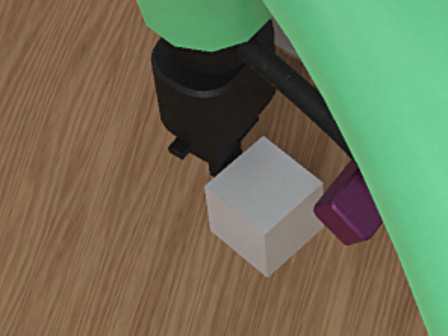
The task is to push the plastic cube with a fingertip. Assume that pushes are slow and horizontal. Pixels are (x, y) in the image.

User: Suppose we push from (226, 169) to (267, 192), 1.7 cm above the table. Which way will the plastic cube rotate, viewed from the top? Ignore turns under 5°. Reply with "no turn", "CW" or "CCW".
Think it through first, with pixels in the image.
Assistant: In the image, it goes mostly right.
The center of mass is at (265, 207). Projected to the push's height, it's at (265, 214).
The push's line passes above the center of mass.
Pushing right, above the center of mass, turns it clockwise.
Answer: CW
